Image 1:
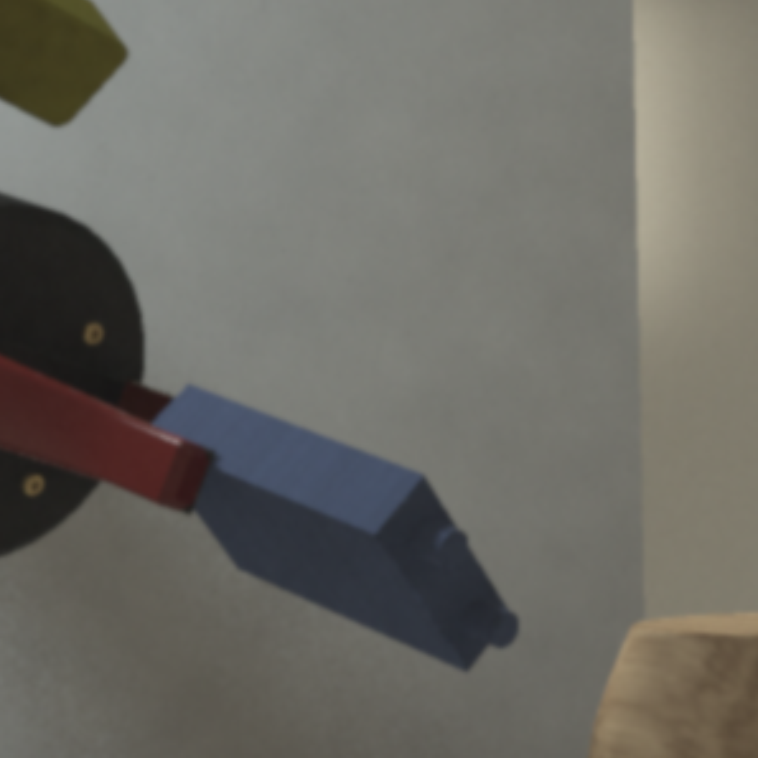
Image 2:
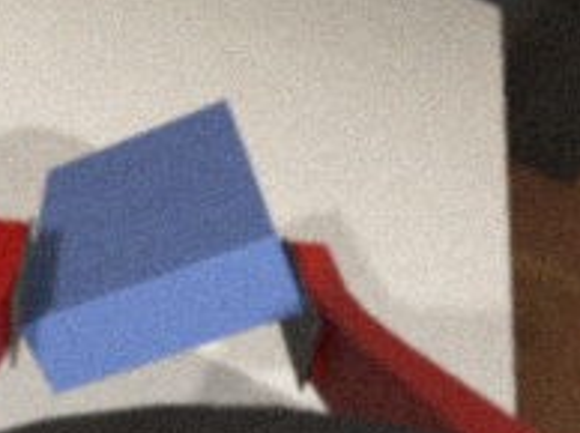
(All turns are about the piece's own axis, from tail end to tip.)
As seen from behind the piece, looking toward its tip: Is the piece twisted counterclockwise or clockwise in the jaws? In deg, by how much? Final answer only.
27.7 degrees counterclockwise

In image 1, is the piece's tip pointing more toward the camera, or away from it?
toward
